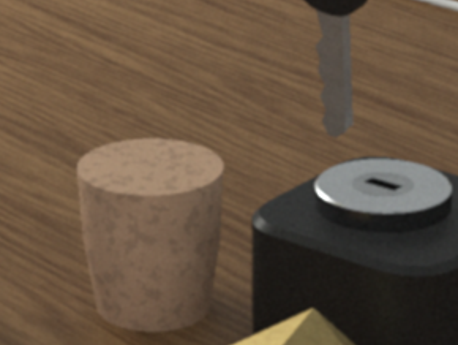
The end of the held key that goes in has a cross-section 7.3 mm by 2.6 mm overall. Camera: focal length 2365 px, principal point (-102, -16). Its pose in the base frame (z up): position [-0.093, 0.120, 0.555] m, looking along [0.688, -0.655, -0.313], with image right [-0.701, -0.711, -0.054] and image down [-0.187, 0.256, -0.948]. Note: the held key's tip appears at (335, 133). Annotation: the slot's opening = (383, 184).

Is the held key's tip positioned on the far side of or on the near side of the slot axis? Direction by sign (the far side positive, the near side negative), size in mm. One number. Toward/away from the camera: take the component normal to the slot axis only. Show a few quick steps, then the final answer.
Lower end at (335, 133), slot at (383, 184)
Gap along the axis ≈ 14.3 mm
Pushed straight in, it lands at (335, 195)
Its miss has a component of 12.1 px to the near side
Scale that way ≈ 1.83 px/mm
Offset = 12.1 / 1.83 = 6.6 mm
=> -6.6
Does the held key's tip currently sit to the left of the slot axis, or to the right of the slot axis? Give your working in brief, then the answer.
Lower end at (335, 133), slot at (383, 184)
Gap along the axis ≈ 14.3 mm
Pushed straight in, it lands at (335, 195)
Its miss has a component of 47.4 px left
Scale that way ≈ 4.69 px/mm
Offset = 47.4 / 4.69 = 10.1 mm
=> left
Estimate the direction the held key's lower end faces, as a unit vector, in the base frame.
[0.05, -0.13, -0.99]
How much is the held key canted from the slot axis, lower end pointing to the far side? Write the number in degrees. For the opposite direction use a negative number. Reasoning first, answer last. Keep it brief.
Lower end at (335, 133)
30 mm back along its center line: (331, 9)
If it were straight, that would be at (336, 1)
The difference has a component of 6.6 px to the near side
At about 1.56 px/mm, that's 6.6 / 1.56 = 4.2 mm
Its rear end leans asin(4.2 / 30) = 8° that way, so its lower end points to the far side
=> 8
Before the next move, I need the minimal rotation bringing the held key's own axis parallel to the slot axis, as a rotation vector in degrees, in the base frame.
[8, 3, 0]
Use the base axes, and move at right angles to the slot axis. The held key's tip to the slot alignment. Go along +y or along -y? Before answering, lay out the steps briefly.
Move right ≈ 10.1 mm, along [-0.82, -0.57, 0.00]
Move to the far side ≈ 6.6 mm, along [0.57, -0.82, 0.00]
y: 10.1 × -0.57 + 6.6 × -0.82 = -11.2 mm
=> -y
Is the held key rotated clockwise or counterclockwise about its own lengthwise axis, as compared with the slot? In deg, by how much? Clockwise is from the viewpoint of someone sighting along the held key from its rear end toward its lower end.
clockwise, 3°
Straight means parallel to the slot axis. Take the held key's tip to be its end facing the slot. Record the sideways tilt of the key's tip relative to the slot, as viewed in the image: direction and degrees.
Right, 2°
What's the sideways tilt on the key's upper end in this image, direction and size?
Left, 2°
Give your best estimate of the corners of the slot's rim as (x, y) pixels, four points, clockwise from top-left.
(363, 182), (372, 177), (402, 186), (394, 191)
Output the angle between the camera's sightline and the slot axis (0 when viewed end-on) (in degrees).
67°
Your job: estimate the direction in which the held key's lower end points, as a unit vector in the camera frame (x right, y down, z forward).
[0.11, 0.89, 0.43]
